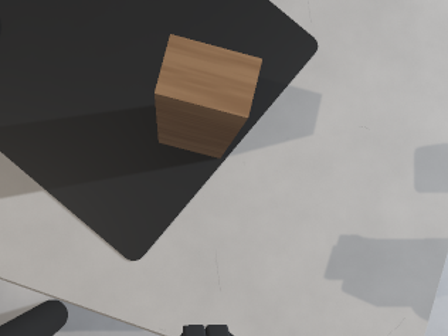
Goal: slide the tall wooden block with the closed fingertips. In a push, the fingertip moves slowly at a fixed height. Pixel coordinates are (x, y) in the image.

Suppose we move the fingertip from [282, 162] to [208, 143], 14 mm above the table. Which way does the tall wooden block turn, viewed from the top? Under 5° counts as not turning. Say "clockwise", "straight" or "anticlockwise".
clockwise
